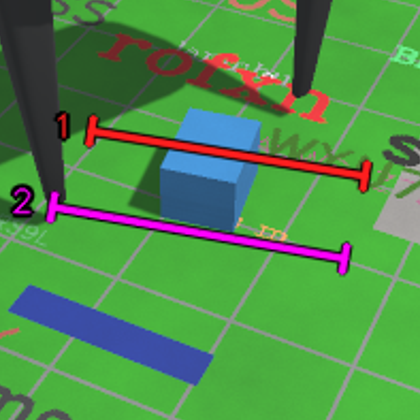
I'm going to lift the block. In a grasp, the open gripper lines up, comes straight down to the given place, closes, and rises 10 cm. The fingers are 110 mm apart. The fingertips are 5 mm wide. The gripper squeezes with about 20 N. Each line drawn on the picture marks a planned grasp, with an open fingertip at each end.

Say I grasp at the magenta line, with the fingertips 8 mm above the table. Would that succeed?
No
